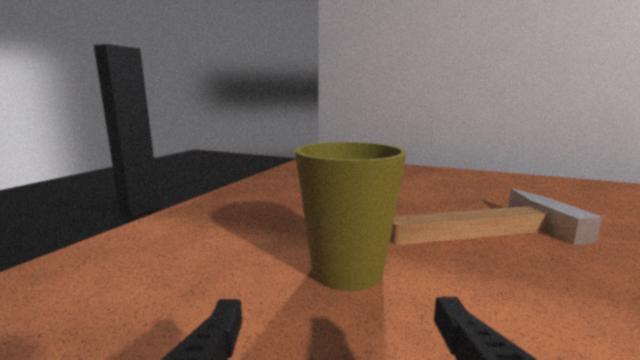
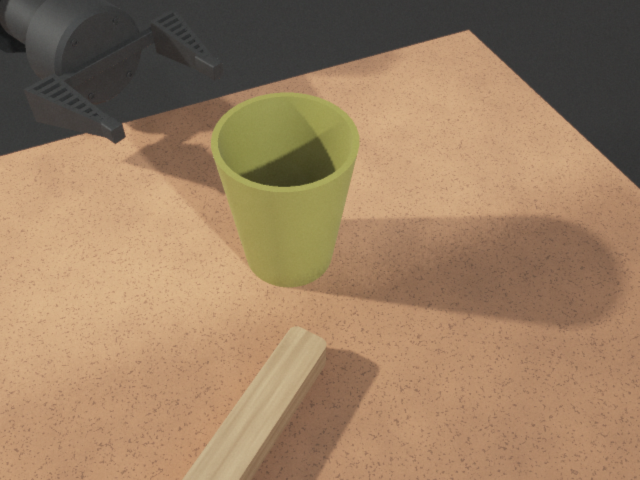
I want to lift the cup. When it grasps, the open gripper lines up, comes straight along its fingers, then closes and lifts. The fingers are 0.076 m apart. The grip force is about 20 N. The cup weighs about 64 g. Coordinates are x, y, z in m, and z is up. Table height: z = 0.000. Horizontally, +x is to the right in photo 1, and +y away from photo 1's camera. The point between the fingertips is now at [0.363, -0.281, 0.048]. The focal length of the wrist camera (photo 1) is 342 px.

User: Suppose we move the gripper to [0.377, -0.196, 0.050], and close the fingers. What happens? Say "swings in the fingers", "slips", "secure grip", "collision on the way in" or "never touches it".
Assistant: slips

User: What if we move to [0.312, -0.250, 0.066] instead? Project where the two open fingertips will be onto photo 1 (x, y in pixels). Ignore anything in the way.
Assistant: [144, 236] and [306, 235]

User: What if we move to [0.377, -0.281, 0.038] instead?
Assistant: [276, 333] and [464, 331]
